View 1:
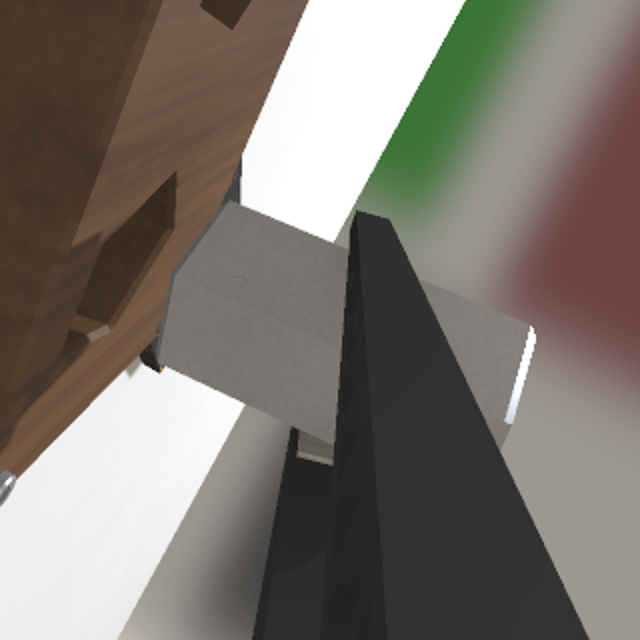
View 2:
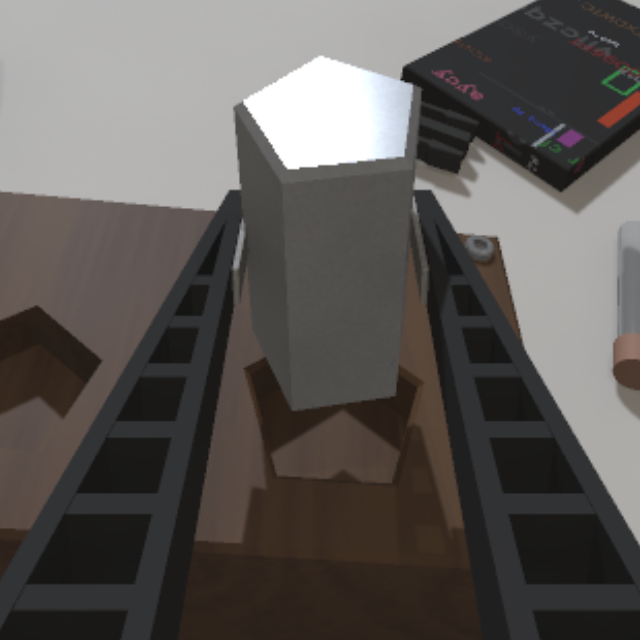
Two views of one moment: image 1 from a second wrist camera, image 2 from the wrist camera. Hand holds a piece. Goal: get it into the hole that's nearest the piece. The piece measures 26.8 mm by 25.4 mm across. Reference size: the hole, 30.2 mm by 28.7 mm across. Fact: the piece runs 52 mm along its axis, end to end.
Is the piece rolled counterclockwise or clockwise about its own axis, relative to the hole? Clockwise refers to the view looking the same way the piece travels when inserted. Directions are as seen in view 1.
Counterclockwise
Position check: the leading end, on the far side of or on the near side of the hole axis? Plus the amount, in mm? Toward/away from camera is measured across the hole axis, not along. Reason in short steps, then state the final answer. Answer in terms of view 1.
View 1: leading end at [196, 278], hole at [127, 265]
View 2: leading end at [333, 345], hole at [335, 402]
Let g be the gap along the axis, d the offset away from view 1's camera, and s the offset downward in view 1
s ≈ -3.4 mm
In view 1 it looks 10.4 mm out along the axis: 0.97 g + 0.26 d = 10.4
In view 2 it looks 8.5 mm out along the axis: 0.57 g + 0.77 d - 0.3 s = 8.5
Solving: g = 10.1 mm, d = 2.2 mm
Answer: Far side, 2.2 mm
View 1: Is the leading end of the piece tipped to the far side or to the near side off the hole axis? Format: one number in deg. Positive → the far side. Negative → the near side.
6
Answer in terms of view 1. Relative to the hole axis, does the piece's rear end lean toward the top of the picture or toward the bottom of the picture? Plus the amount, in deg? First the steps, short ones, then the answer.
Leading end at [196, 278]
50 mm back along its center line: [493, 409]
If it were straight, that would be at [478, 435]
The difference has a component of 28.5 px toward the top of the picture
At about 6.87 px/mm, that's 28.5 / 6.87 = 4.1 mm
Its rear end leans asin(4.1 / 50) = 5° that way, so its leading end points toward the bottom of the picture
Answer: Up, 5°
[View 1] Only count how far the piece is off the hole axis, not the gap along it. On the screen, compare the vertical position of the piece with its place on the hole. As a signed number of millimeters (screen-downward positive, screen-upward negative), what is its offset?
-3.4 mm
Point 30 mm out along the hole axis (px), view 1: [293, 358]
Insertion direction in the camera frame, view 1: [-0.88, -0.45, 0.12]
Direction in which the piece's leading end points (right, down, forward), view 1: [-0.92, -0.35, 0.20]
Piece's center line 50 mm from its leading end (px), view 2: [333, 120]
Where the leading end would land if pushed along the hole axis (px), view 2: [325, 382]
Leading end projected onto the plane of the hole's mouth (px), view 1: [142, 248]
